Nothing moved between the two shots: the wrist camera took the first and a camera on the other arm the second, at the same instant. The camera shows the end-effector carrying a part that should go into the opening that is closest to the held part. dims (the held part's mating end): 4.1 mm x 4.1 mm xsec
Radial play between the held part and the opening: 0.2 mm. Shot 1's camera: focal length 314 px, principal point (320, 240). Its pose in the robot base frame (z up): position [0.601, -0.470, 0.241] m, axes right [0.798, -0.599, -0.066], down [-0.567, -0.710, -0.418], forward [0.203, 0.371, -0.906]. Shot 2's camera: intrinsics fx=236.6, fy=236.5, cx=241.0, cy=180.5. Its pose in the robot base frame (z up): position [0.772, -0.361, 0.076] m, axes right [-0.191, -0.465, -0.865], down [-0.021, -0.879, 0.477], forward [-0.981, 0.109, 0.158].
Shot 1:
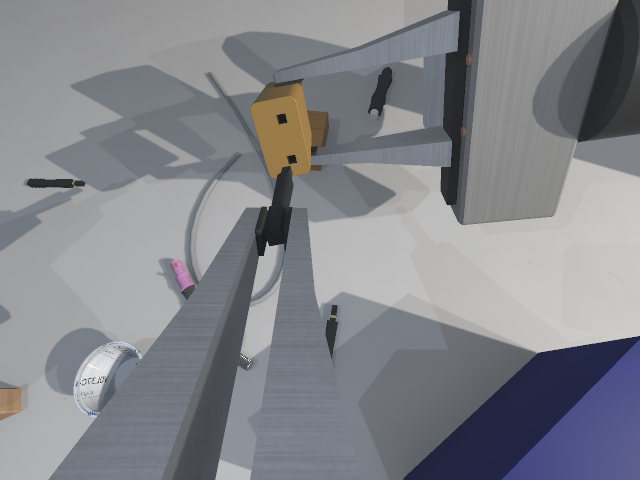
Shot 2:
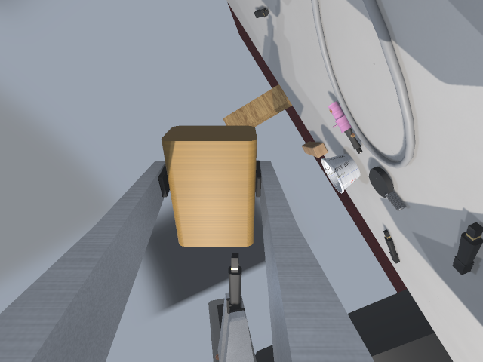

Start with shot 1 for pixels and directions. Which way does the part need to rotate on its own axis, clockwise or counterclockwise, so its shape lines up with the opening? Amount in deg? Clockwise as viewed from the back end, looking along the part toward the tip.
Unclear from this view: probably between 14° clockwise and 17° counterclockwise. A closer look or another angle would help.

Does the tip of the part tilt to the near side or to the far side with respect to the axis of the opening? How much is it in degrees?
far side, 1°

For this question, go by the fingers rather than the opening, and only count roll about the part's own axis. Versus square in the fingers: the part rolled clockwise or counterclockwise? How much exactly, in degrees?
Hard to tell from this view: probably between 6° clockwise and 25° counterclockwise. I'd look again from closer, or from another side.

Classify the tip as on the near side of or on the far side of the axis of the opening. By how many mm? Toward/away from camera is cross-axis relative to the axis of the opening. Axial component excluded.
0 mm

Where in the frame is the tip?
(287, 170)

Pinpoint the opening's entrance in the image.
(291, 159)

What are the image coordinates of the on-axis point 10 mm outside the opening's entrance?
(290, 167)

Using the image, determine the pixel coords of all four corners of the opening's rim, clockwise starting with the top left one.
(286, 156), (295, 154), (297, 162), (288, 164)

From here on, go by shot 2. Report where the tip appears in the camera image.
(235, 255)

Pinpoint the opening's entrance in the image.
(236, 235)

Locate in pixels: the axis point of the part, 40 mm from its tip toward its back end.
(235, 299)

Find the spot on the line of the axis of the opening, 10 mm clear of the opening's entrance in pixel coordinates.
(236, 249)

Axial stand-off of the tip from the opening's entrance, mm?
16 mm

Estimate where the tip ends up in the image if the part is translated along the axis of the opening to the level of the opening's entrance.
(234, 234)

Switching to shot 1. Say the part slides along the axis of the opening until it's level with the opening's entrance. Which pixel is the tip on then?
(289, 158)
